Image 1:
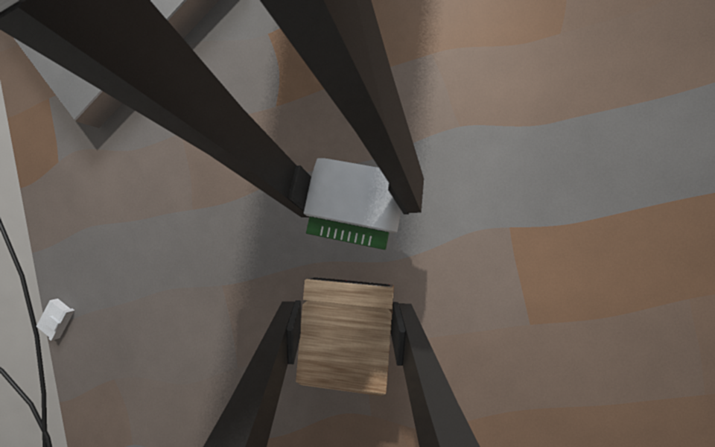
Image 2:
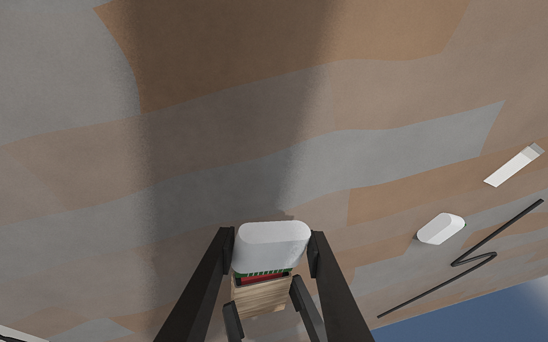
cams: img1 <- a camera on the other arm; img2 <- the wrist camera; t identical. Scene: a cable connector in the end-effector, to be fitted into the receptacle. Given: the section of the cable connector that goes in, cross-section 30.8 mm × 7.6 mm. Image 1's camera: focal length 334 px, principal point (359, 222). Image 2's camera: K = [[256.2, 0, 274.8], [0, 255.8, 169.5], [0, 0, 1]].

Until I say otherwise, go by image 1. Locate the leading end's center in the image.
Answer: (346, 241)
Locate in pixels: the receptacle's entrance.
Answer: (350, 281)
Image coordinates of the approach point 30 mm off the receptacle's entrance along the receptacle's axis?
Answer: (356, 206)
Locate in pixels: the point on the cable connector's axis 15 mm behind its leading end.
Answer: (353, 203)
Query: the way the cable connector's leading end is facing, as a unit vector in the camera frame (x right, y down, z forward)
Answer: [-0.20, 0.98, -0.04]
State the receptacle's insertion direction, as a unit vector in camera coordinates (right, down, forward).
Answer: [-0.08, 0.99, -0.07]
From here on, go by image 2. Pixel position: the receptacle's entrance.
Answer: (262, 274)
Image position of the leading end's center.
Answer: (263, 268)
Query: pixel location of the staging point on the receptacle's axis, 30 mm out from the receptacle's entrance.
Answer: (267, 241)
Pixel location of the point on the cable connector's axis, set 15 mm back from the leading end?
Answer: (269, 250)
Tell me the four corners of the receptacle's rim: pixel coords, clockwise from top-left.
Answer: (234, 273), (285, 263), (289, 275), (236, 286)
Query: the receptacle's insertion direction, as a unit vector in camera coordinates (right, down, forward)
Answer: [-0.11, 0.80, 0.58]
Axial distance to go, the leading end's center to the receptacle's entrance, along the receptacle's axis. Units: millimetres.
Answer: 15.6 mm
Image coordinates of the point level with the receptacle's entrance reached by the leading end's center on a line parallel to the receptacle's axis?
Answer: (260, 284)
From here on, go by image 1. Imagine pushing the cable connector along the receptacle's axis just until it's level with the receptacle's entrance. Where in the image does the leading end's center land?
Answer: (342, 282)
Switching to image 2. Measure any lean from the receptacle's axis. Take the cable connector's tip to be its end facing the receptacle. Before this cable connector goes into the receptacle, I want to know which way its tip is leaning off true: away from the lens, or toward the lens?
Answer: Toward the lens
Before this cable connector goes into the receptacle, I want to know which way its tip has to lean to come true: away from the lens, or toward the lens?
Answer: Away from the lens
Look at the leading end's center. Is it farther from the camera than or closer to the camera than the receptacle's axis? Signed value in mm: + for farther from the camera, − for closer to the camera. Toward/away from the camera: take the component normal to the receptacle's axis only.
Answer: -6.1
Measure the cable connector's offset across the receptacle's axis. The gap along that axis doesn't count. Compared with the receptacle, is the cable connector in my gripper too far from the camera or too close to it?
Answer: It's too close to the camera.
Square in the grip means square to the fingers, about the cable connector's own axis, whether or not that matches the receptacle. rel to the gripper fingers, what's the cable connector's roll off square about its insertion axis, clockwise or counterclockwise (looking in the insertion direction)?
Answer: counterclockwise
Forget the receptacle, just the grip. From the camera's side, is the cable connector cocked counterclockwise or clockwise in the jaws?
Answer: counterclockwise
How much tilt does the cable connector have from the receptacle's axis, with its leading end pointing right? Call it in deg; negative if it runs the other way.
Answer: -7
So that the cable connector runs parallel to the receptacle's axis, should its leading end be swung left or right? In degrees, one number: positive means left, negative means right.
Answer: -7
